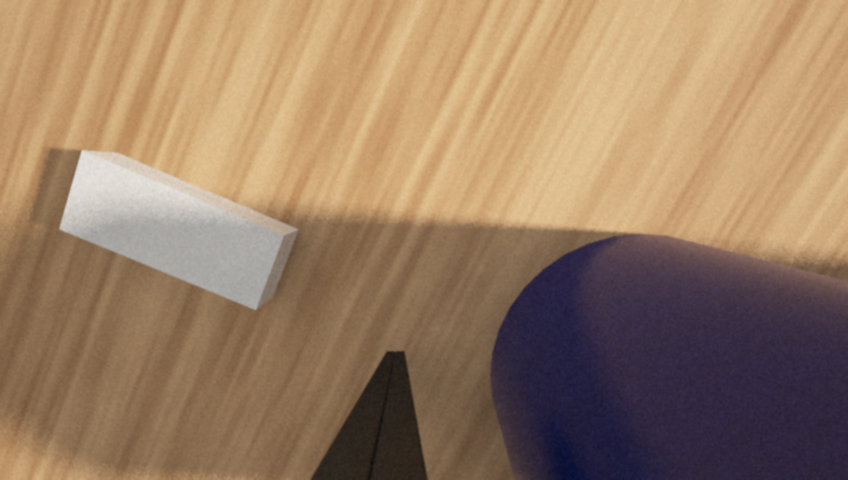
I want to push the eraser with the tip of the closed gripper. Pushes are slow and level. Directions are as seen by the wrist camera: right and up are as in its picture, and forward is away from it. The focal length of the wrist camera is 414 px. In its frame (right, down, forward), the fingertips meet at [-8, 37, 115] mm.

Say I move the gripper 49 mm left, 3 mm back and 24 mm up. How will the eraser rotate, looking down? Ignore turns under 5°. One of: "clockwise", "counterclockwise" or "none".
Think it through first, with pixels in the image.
The push goes from [396, 372] to [216, 286].
In the image, it goes mostly left.
The center of mass is at [184, 229].
The push's line passes below the center of mass.
Pushing left, below the center of mass, turns it clockwise.
Answer: clockwise

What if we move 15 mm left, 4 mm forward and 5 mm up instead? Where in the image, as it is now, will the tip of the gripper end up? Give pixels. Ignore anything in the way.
[344, 350]
